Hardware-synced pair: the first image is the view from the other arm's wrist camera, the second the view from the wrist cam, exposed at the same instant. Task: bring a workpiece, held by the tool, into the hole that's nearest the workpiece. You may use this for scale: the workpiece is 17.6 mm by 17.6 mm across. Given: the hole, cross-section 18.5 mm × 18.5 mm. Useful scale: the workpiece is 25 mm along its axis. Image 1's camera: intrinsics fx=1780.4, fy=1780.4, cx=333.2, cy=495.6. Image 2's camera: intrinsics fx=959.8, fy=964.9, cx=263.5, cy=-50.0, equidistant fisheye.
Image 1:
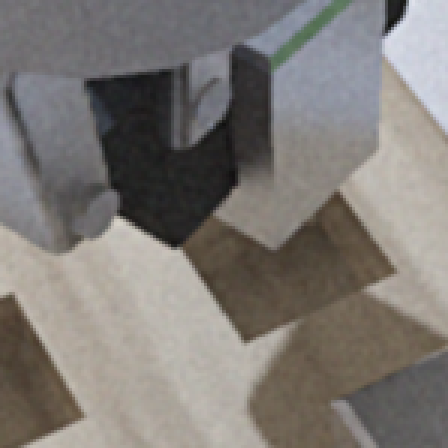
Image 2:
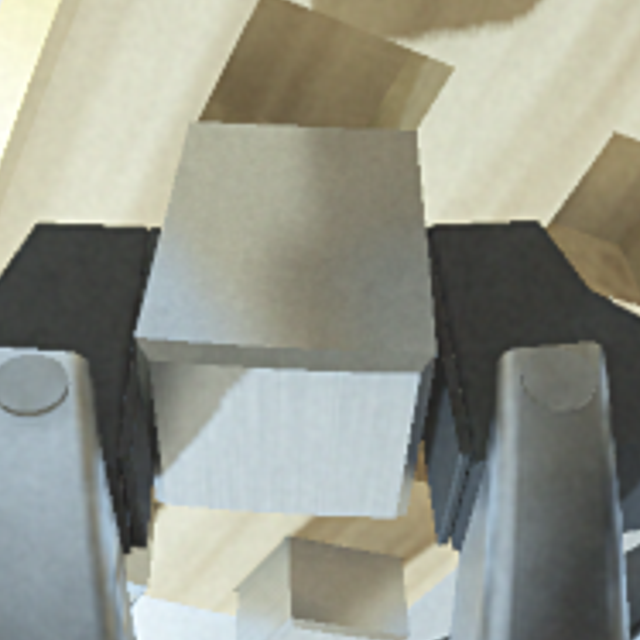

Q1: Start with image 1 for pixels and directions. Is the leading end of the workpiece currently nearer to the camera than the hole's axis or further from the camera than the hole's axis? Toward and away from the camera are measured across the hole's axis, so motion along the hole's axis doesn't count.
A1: Further
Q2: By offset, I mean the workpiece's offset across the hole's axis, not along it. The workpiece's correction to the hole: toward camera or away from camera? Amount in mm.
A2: Toward camera, 3.3 mm.
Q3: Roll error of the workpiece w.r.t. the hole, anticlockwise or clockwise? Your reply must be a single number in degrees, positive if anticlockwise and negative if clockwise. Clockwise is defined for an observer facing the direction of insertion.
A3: 24
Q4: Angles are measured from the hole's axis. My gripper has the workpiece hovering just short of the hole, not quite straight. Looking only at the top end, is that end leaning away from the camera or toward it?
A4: Away from the camera.
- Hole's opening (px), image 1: [280, 247]
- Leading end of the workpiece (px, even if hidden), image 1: [259, 167]
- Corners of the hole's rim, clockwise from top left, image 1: [164, 224], [314, 157], [398, 272], [244, 344]
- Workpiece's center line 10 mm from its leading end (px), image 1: [257, 95]
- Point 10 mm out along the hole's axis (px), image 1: [275, 186]
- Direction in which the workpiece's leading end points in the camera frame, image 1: [-0.01, 0.57, 0.82]
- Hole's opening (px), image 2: [315, 113]
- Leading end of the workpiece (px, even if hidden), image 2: [300, 207]
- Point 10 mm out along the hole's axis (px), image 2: [321, 181]
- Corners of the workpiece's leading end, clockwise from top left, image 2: [203, 125], [403, 133], [388, 279], [209, 271]
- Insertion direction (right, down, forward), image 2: [0.00, -0.40, 0.92]
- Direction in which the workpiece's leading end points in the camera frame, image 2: [0.08, -0.41, 0.91]
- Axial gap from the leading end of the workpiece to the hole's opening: 0.0092 m
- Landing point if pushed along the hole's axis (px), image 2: [297, 143]
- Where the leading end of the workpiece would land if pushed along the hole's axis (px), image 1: [265, 225]
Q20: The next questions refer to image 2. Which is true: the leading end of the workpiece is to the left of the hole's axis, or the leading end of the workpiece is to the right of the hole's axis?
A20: Left
